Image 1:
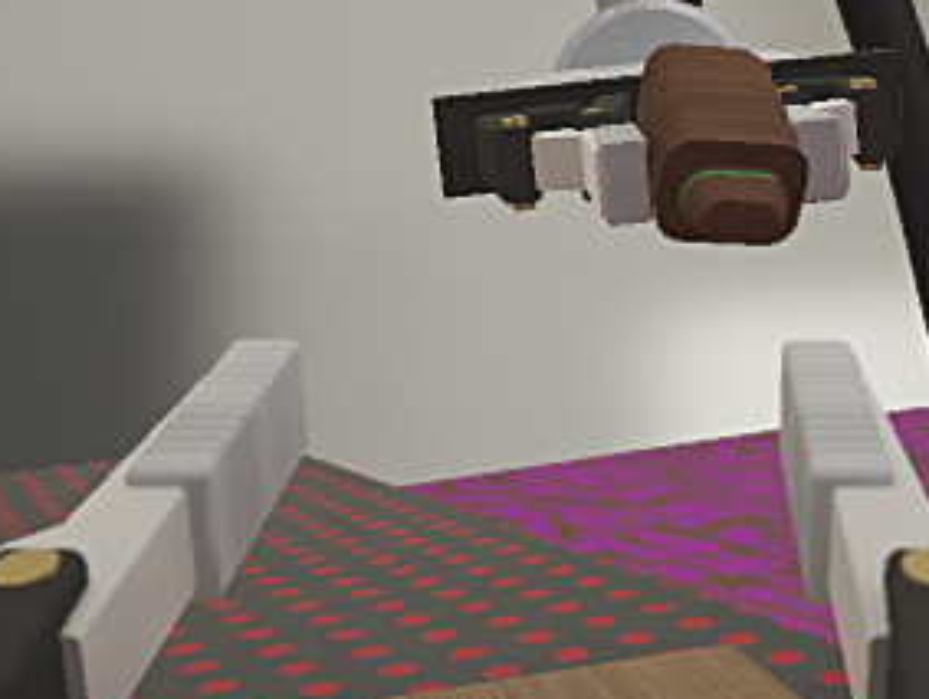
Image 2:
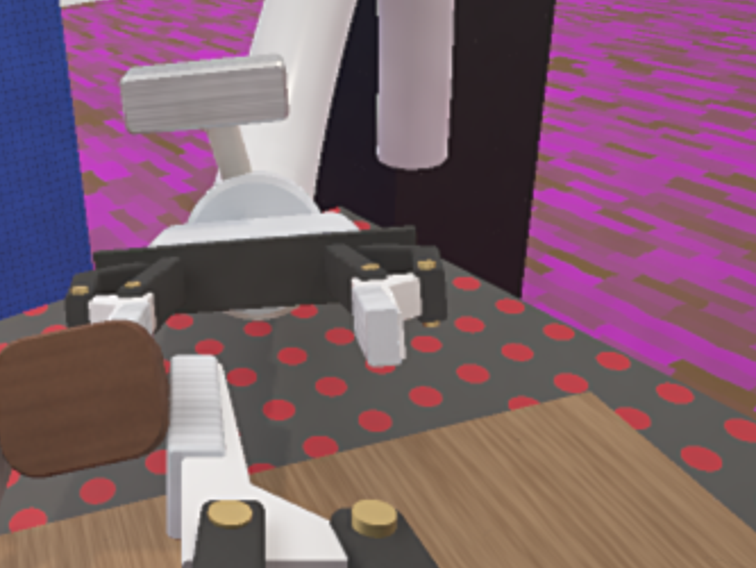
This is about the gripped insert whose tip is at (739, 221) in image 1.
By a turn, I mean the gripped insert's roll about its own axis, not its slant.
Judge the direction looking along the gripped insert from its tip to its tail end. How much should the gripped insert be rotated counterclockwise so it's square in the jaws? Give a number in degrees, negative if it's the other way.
+11

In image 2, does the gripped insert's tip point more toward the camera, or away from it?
away

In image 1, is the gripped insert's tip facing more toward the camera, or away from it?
toward
